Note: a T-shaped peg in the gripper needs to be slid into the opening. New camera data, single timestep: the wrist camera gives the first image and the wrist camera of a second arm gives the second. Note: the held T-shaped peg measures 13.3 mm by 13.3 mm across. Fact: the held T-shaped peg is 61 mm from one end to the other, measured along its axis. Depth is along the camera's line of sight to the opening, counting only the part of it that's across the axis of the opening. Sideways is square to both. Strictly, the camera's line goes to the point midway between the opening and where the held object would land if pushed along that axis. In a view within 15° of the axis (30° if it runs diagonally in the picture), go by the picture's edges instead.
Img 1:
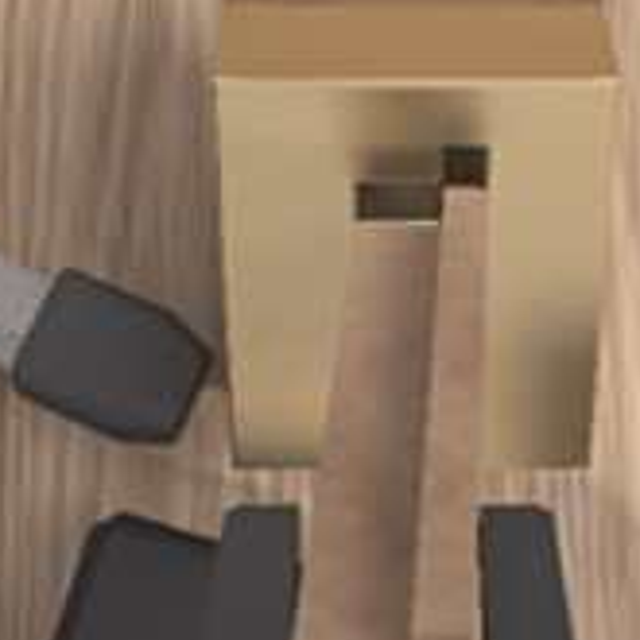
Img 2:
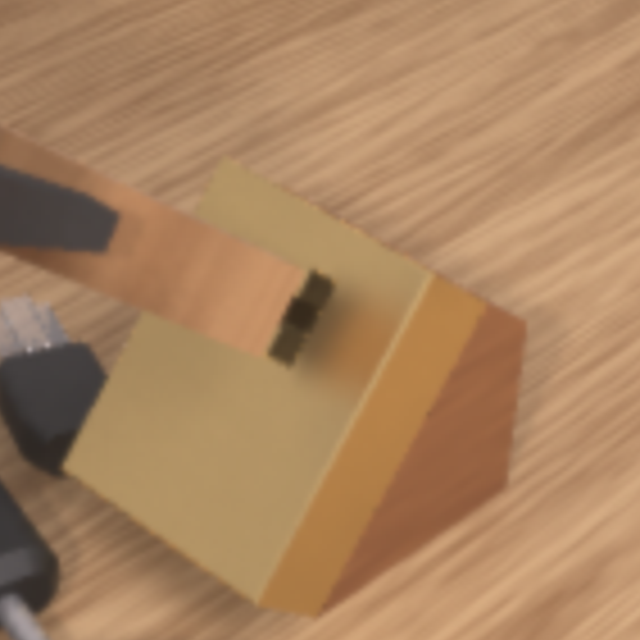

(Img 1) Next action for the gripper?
Swing the T-shaped peg's back end 4 degrees to the right, pivoting on its tip. Then slide it straight in.
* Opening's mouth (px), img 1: (420, 203)
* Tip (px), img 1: (421, 242)
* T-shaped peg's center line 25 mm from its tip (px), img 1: (407, 396)
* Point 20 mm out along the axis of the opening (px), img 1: (423, 316)
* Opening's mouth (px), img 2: (277, 305)
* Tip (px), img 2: (250, 295)
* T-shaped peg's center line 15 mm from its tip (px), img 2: (185, 266)
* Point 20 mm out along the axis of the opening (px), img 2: (199, 272)
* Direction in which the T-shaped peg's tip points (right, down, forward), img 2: [0.54, 0.16, 0.83]
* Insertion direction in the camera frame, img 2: [0.49, 0.13, 0.86]
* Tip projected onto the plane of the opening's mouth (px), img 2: (277, 306)
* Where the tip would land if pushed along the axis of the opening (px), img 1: (420, 204)
